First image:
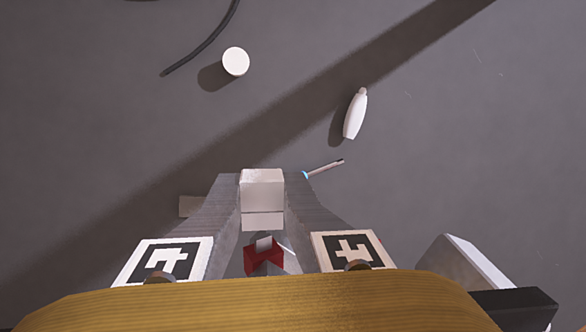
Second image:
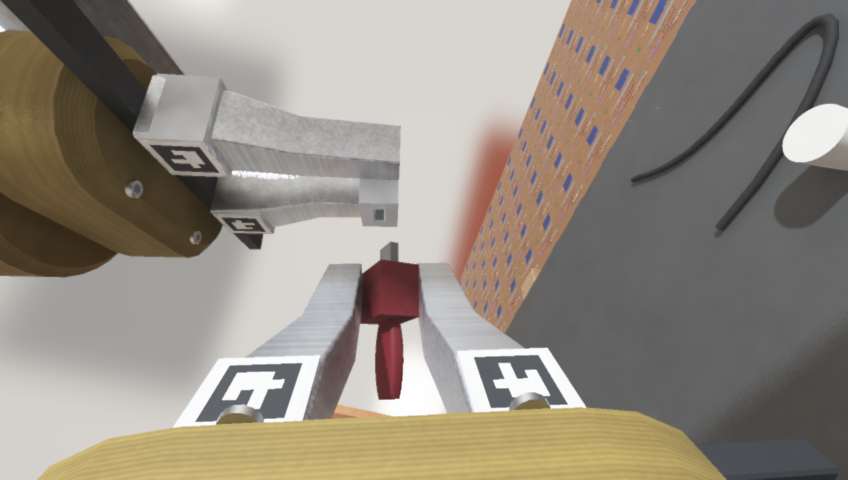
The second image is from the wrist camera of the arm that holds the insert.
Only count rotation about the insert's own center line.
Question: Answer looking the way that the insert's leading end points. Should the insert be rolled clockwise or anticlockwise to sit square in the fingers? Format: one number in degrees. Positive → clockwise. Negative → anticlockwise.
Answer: -24

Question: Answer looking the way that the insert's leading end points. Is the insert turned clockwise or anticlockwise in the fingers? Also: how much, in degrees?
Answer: clockwise, 24°

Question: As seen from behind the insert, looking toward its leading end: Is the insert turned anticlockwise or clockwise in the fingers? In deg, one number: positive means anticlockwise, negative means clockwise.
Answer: -24
